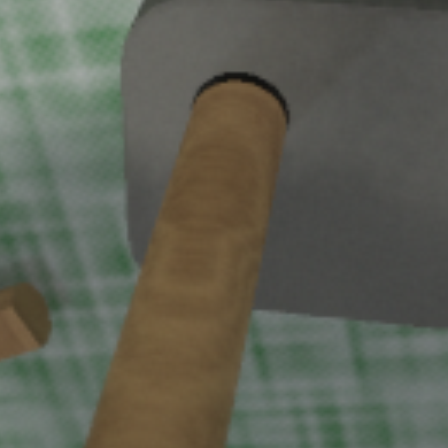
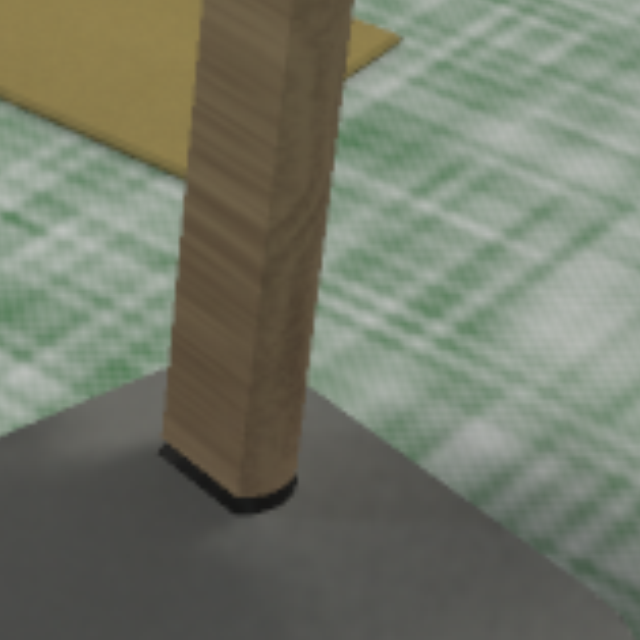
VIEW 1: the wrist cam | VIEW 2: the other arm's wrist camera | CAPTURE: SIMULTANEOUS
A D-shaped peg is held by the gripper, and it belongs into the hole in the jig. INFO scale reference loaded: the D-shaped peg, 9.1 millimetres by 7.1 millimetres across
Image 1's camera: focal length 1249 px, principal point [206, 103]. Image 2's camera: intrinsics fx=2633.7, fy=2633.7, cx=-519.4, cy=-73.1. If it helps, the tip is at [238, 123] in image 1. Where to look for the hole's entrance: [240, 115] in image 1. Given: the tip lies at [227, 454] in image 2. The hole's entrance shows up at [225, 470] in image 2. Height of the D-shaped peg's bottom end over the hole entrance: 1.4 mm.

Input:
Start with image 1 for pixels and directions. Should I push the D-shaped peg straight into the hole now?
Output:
Yes. It's lined up and straight, so push it straight in.
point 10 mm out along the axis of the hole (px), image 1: [225, 174]
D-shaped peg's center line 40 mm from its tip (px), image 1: [158, 437]
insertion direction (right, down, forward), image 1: [0.15, -0.51, 0.85]
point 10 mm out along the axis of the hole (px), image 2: [238, 352]
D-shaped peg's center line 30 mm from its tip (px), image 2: [268, 76]
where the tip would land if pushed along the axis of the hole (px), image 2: [226, 471]
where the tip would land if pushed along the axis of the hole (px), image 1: [240, 115]
